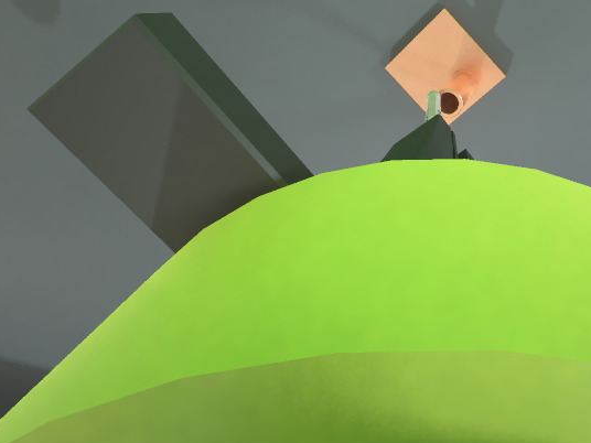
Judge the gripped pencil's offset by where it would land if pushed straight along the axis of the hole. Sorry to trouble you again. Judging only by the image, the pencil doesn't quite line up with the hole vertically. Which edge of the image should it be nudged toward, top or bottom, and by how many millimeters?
Bottom, 4.5 mm
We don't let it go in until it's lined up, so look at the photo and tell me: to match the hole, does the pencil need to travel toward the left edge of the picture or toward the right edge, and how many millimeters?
Toward the right edge, 7.3 mm
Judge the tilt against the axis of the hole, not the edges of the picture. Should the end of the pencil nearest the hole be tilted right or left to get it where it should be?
right
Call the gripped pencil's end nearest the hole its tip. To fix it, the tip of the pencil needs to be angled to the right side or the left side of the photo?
It needs to be angled to the right side.
